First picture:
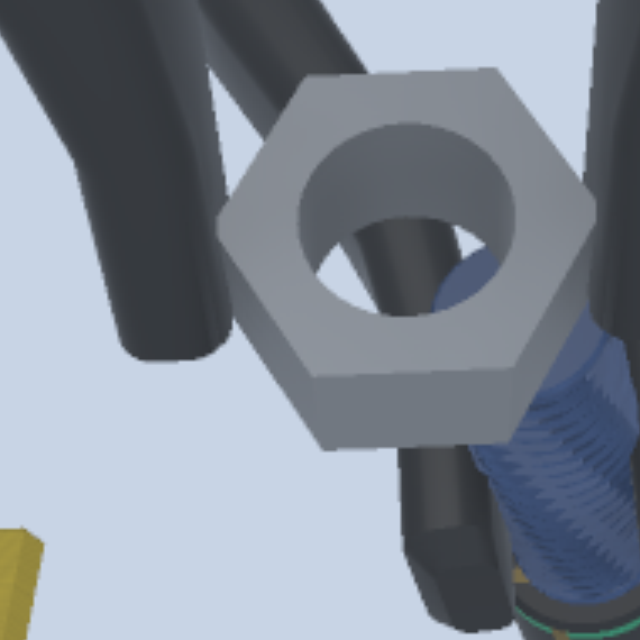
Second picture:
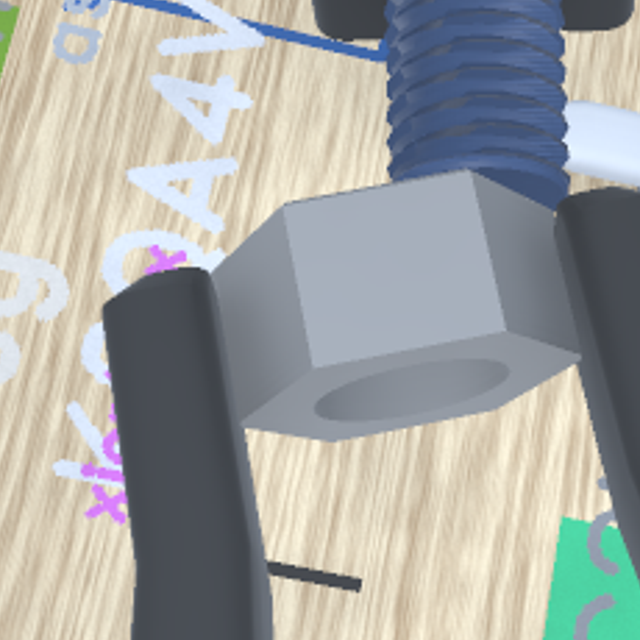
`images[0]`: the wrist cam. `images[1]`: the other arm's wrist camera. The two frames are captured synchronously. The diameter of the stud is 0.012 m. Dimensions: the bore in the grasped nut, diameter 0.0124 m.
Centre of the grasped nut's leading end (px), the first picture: [409, 305]
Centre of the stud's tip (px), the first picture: [518, 316]
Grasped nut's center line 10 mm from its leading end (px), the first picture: [406, 220]
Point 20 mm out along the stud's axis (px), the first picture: [462, 135]
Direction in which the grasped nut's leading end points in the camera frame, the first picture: [0.04, 0.30, 0.95]
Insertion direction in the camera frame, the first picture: [0.22, 0.30, 0.93]
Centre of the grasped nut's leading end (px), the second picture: [380, 238]
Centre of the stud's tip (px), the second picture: [479, 200]
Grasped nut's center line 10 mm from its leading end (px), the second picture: [411, 388]
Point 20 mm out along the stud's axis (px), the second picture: [488, 507]
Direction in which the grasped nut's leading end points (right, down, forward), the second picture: [-0.20, -0.94, 0.27]
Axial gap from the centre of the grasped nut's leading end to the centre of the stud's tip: 2.6 mm
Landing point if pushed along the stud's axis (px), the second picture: [380, 200]
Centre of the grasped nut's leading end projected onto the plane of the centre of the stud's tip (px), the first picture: [417, 325]
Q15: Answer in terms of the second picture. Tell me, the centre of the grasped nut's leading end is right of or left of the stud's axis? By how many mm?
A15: Left, 6.3 mm
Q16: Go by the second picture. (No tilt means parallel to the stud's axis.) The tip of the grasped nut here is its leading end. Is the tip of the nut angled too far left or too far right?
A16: Too far left
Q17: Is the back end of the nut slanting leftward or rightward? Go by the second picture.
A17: It slants rightward.
